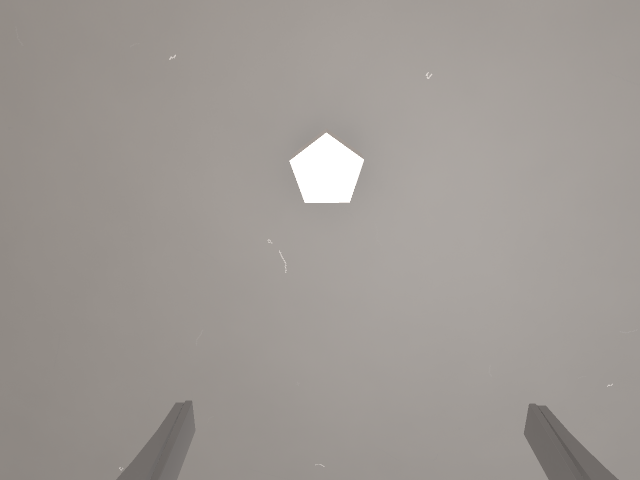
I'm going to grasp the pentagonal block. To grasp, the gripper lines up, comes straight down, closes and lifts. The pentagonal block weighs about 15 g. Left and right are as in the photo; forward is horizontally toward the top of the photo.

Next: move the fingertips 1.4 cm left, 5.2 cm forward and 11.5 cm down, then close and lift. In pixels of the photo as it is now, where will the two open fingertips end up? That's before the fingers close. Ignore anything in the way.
[218, 179] and [423, 179]

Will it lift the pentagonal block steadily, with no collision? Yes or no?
Yes

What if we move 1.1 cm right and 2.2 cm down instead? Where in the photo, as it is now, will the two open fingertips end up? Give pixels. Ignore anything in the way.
[239, 373] and [530, 375]

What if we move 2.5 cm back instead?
[200, 475] and [514, 479]

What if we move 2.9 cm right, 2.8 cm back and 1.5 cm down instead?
[290, 449] and [577, 453]

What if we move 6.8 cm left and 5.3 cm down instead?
[70, 329] and [315, 330]
